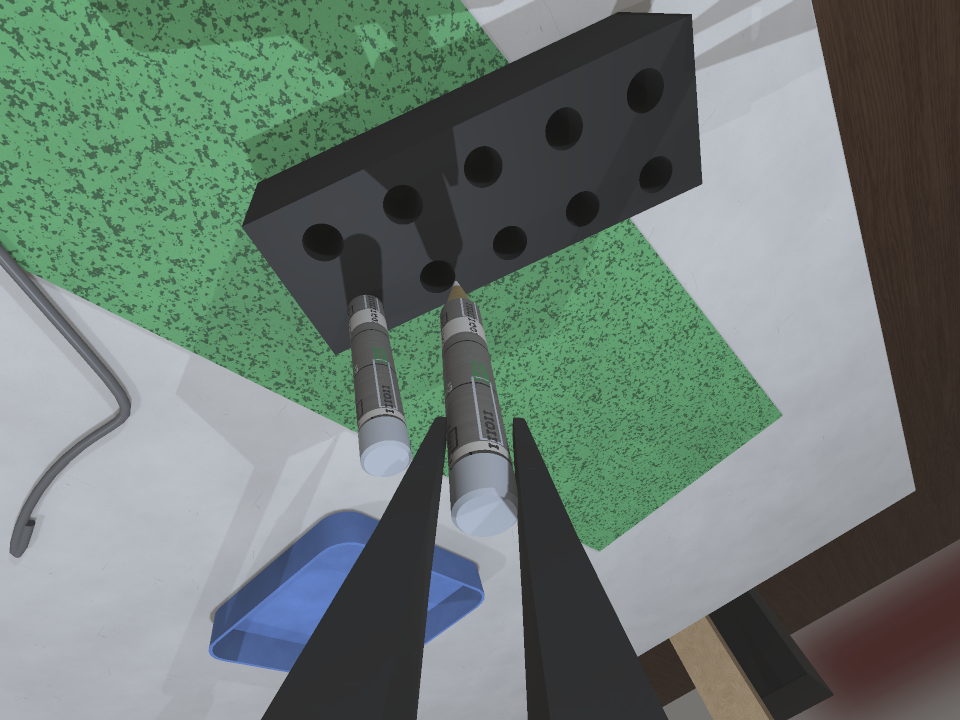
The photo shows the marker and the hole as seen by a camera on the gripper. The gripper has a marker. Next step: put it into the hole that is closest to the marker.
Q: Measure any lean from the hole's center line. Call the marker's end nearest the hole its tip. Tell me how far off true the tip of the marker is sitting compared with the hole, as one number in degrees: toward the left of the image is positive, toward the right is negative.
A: -7°
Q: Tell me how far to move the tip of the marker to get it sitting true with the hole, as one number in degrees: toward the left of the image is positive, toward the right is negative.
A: 7°
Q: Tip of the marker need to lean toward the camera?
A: Yes
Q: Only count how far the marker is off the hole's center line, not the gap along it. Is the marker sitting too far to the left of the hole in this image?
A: No
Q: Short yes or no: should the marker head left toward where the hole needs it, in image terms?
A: Yes
